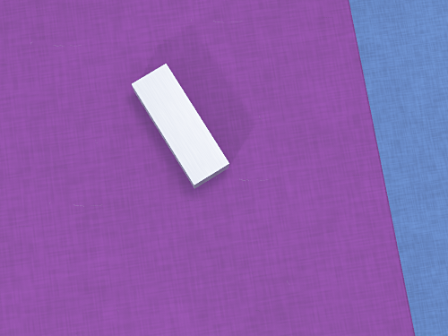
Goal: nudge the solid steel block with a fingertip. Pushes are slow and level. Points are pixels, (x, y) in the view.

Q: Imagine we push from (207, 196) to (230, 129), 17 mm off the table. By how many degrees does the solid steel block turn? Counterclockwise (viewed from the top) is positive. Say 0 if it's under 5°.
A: 31
